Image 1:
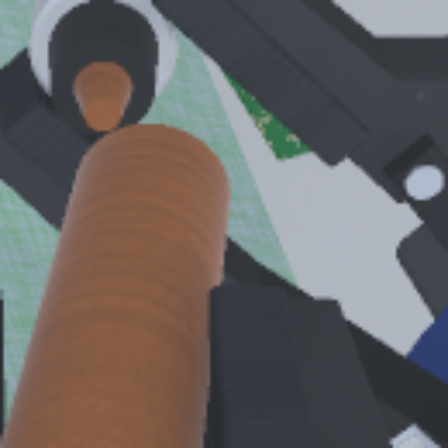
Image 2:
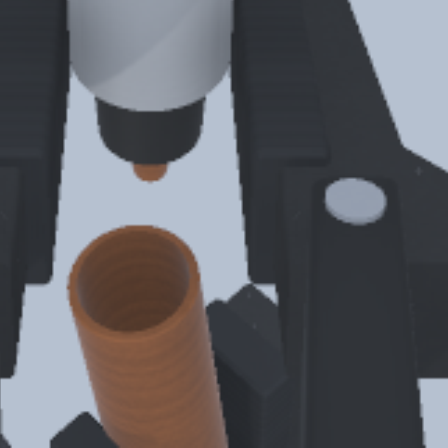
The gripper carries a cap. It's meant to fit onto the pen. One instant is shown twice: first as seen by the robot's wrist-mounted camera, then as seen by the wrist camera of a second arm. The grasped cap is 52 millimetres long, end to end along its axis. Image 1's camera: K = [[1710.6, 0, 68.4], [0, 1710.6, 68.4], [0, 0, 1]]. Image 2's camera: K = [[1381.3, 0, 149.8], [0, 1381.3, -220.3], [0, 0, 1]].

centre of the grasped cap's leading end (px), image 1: (152, 191)
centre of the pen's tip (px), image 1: (102, 114)
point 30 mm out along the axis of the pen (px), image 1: (101, 257)
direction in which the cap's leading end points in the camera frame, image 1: [0.14, -0.43, 0.89]
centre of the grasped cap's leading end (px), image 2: (133, 279)
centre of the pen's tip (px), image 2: (150, 168)
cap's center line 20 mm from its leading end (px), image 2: (153, 377)
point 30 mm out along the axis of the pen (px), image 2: (150, 334)
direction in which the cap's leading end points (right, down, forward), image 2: [-0.12, -0.80, -0.58]
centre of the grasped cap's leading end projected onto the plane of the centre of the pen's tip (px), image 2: (132, 205)
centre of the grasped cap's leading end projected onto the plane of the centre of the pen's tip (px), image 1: (150, 135)
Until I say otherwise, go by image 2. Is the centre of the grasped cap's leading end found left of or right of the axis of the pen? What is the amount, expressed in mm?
2.0 mm left
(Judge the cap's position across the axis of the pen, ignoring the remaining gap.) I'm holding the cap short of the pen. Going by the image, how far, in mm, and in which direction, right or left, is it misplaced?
2.0 mm, left
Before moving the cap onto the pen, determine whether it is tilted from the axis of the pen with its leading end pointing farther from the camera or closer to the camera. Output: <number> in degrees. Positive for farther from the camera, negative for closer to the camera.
-3
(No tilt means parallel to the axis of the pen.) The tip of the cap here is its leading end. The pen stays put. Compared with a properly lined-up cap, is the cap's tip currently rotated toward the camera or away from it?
The tip is rotated 3° toward the camera.
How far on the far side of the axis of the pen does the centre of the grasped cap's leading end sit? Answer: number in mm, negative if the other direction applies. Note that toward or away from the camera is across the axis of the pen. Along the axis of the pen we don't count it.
-5.1
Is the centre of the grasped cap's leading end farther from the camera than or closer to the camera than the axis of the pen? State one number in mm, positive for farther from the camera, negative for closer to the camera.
-5.1
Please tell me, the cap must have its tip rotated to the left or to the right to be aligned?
To the right.
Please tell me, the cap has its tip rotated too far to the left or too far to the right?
Too far to the left.
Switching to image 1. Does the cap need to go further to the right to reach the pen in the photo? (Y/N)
N
